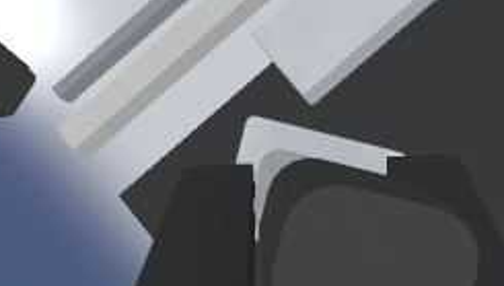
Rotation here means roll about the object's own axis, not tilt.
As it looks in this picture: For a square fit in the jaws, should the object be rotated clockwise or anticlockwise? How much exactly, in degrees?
17° anticlockwise
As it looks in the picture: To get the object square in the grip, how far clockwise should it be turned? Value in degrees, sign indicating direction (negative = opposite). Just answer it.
-17
